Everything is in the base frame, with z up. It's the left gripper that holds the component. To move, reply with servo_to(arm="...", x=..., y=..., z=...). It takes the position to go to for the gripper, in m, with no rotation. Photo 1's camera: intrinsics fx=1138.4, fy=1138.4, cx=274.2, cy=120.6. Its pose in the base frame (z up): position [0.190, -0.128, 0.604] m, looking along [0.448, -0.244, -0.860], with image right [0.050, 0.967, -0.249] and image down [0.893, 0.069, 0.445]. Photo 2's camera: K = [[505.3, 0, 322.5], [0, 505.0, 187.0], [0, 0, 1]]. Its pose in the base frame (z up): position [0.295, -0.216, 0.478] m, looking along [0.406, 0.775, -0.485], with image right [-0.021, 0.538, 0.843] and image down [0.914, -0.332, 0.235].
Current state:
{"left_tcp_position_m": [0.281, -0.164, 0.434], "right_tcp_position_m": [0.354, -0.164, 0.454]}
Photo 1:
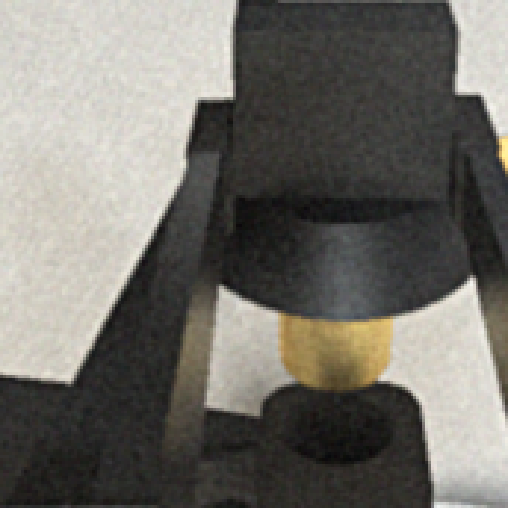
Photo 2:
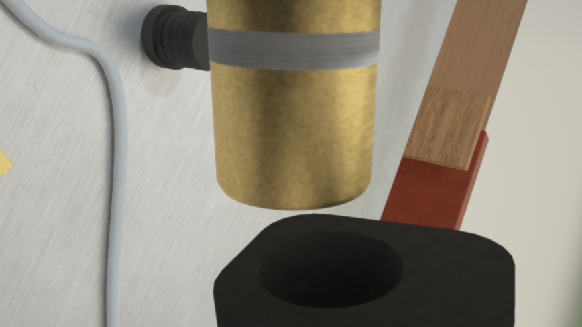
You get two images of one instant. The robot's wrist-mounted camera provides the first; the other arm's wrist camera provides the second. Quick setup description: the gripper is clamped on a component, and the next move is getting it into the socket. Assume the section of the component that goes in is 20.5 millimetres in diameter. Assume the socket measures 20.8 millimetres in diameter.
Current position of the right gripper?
[0.354, -0.164, 0.454]
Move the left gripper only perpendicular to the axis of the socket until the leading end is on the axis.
servo_to(arm="left", x=0.281, y=-0.163, z=0.438)
